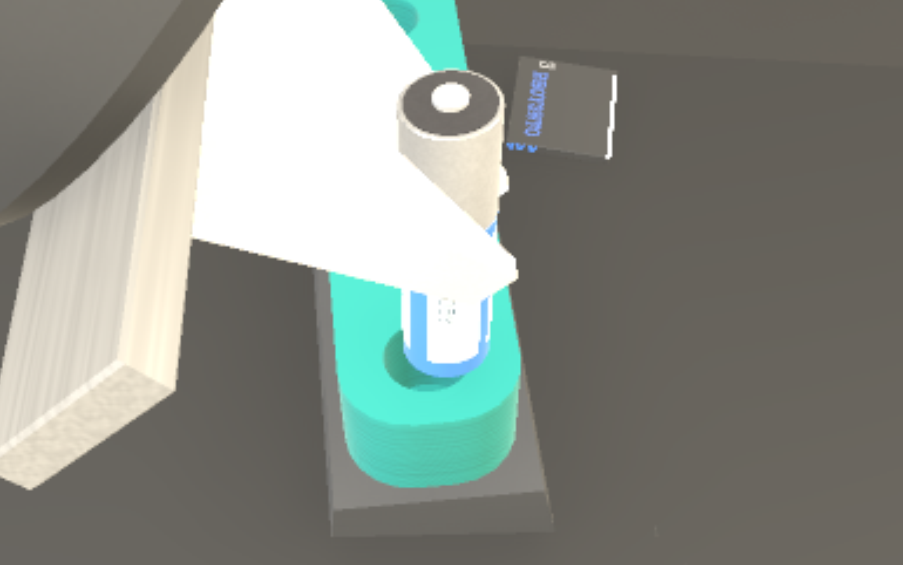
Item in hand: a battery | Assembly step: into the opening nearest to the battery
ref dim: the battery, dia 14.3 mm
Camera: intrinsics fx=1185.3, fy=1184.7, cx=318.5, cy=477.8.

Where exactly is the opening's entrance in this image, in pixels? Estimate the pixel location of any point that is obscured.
(427, 356)
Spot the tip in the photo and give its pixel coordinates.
(446, 345)
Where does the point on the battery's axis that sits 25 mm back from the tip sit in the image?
(448, 237)
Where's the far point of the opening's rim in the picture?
(427, 322)
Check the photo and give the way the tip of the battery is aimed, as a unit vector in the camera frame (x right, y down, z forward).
[0.08, 0.55, 0.83]
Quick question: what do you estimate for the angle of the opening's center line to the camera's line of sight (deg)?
39
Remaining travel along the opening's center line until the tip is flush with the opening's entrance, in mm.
2.7 mm
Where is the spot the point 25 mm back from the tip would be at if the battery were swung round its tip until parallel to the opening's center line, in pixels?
(445, 239)
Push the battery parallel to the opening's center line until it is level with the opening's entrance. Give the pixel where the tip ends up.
(446, 355)
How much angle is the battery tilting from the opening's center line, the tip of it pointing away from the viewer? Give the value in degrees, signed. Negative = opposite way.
-1
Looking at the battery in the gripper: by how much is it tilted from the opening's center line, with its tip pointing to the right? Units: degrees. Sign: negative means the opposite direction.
-1
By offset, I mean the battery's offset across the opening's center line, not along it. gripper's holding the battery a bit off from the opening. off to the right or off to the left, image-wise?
to the right
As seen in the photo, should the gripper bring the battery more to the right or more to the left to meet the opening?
It should bring it more to the left.
